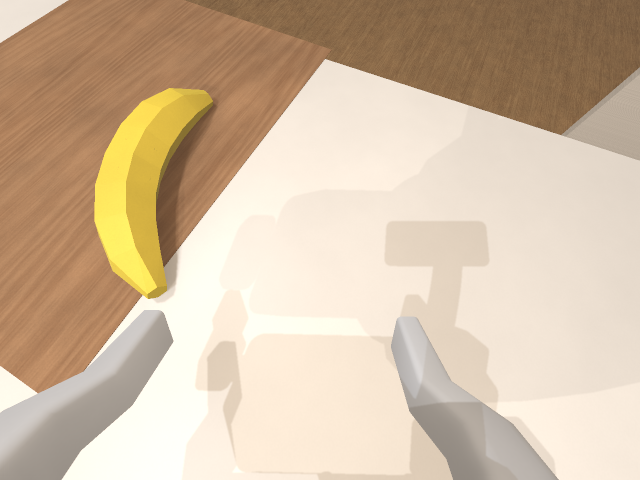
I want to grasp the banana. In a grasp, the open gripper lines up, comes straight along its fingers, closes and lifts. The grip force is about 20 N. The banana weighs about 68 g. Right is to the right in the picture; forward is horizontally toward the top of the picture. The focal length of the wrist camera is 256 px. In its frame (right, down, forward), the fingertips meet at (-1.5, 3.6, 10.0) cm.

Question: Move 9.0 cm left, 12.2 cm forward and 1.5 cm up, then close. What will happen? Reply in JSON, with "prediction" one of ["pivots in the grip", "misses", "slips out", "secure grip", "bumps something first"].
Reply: {"prediction": "misses"}

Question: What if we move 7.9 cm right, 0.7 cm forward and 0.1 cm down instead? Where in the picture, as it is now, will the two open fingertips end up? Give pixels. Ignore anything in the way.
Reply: (368, 309) and (583, 314)

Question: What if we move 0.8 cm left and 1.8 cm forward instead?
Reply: (159, 282) and (370, 288)
